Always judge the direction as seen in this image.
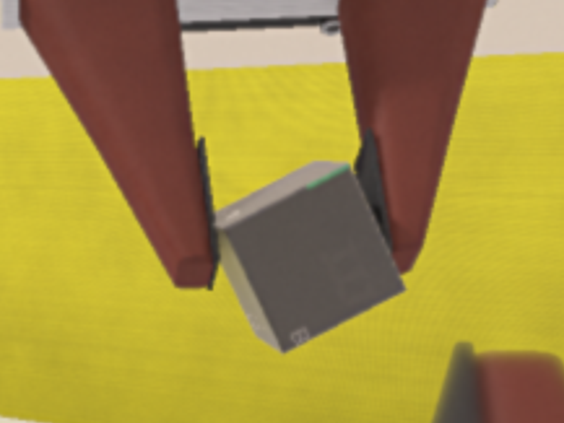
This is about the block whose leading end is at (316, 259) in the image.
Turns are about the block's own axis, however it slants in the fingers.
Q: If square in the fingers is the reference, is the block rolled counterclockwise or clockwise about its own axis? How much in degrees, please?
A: 24 degrees counterclockwise
